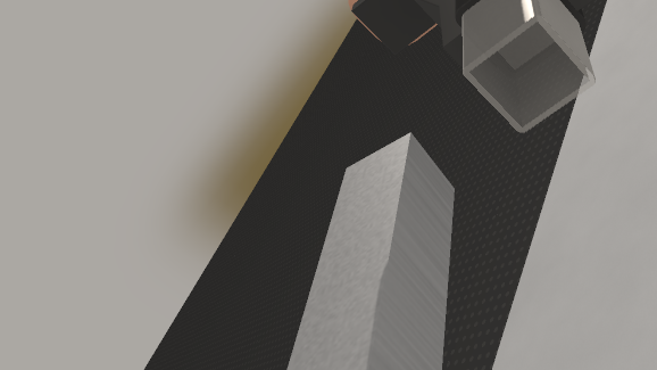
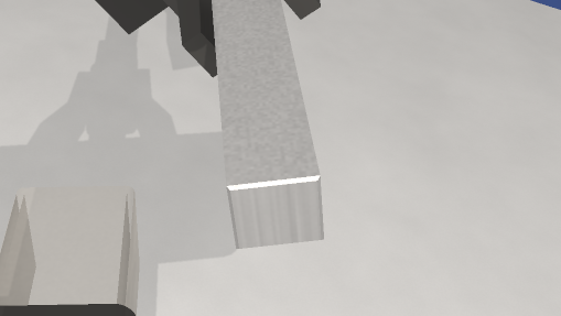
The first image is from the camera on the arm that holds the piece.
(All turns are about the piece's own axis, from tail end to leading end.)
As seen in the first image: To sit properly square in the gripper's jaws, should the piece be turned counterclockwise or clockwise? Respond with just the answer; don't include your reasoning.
clockwise
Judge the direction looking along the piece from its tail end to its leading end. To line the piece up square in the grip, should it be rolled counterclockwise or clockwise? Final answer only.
clockwise
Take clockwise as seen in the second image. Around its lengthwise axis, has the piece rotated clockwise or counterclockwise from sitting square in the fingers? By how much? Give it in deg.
clockwise, 31 degrees
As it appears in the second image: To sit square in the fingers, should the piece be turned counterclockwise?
yes
